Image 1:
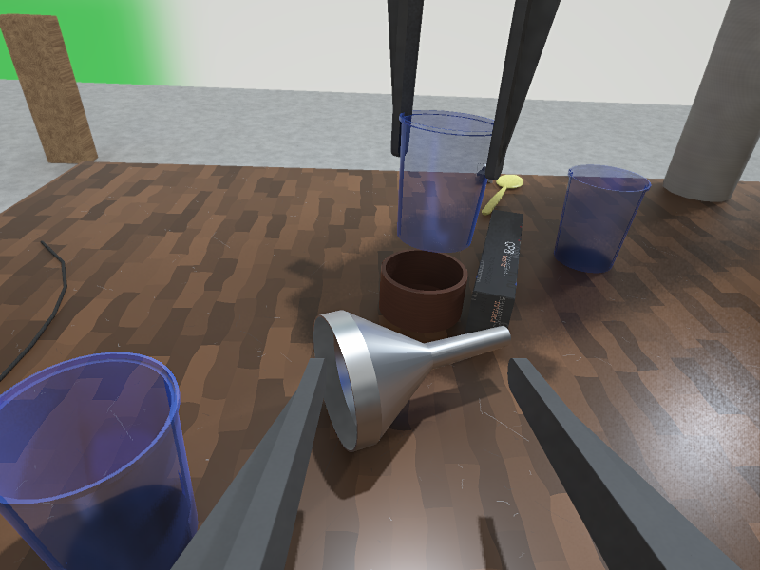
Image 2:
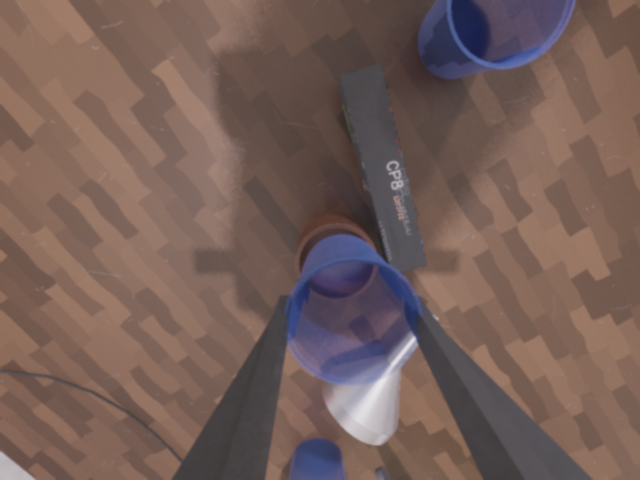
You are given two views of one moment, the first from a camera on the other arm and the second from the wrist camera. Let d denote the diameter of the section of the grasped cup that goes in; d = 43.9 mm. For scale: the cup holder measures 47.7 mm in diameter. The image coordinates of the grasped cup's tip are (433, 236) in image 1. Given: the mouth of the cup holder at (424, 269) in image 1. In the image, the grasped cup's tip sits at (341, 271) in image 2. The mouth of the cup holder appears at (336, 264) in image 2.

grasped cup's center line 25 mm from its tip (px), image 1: (440, 195)
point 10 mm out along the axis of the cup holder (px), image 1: (425, 254)
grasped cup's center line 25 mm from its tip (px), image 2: (345, 287)
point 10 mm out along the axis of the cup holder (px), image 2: (337, 270)
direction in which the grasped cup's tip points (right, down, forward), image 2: [0.00, -0.22, 0.98]
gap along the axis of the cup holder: 21.7 mm
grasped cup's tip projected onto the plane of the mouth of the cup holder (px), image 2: (339, 259)
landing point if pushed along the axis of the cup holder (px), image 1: (430, 267)
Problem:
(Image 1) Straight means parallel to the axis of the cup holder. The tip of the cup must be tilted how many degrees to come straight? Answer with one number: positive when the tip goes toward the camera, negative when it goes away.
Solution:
-3°
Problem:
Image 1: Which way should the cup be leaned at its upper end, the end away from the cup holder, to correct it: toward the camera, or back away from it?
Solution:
Toward the camera
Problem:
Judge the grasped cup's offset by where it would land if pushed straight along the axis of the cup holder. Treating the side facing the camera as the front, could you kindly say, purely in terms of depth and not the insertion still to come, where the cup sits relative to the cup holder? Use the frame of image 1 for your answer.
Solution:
Behind it
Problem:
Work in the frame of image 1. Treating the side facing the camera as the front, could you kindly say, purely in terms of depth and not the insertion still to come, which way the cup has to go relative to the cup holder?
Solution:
Toward the front
